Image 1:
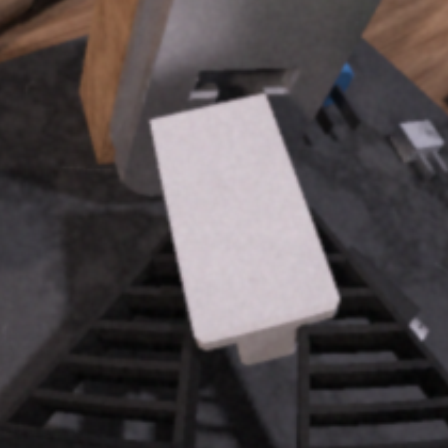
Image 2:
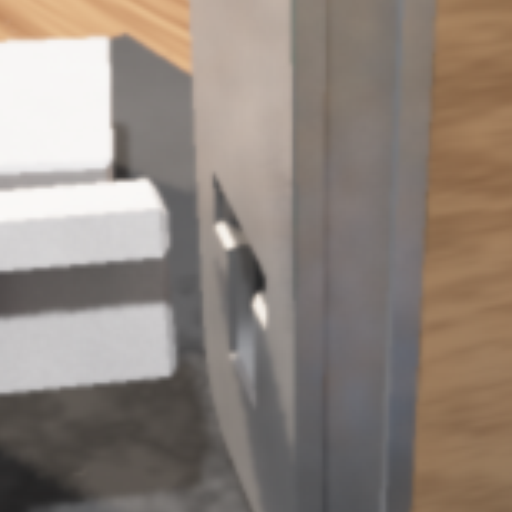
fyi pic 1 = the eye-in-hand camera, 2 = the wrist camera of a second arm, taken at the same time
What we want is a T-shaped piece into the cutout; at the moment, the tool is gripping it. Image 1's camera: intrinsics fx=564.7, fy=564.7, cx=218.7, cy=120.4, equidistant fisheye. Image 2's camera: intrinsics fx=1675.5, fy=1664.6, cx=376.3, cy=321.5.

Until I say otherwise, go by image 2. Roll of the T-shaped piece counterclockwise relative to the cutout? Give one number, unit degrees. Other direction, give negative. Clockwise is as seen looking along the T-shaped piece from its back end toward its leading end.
22

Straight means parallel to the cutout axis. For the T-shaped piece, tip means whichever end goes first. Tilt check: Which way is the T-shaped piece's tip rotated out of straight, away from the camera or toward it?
The tip is rotated 6° toward the camera.

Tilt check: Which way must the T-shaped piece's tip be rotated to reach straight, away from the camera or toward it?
The tip must be rotated 6° away from the camera.

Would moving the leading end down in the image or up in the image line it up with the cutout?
Down

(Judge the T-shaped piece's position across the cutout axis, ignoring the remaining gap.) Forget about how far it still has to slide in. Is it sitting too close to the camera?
No

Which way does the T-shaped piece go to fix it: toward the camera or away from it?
Toward the camera, 8.0 mm.

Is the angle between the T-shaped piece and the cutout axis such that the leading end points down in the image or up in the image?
Down
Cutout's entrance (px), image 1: [235, 109]
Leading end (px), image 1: [212, 138]
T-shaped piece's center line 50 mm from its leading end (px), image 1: [267, 333]
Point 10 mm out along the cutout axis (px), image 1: [249, 138]
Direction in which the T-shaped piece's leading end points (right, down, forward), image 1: [-0.22, -0.75, 0.62]
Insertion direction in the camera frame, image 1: [-0.34, -0.75, 0.57]
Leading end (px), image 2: [167, 279]
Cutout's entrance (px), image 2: [240, 304]
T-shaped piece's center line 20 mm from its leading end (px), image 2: [30, 292]
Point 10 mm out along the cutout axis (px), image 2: [172, 315]
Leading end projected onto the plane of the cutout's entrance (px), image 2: [223, 270]
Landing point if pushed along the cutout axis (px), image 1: [201, 112]

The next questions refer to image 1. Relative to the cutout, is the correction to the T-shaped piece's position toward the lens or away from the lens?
Away from the lens

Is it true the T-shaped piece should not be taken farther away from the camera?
No

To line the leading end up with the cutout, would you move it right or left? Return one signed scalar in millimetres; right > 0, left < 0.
8.3
